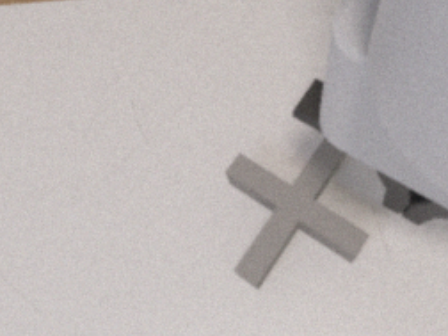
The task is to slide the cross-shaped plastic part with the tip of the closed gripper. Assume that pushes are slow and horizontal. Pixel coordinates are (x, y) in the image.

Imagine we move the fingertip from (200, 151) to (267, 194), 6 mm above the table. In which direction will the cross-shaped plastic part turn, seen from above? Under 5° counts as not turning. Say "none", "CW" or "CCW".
none
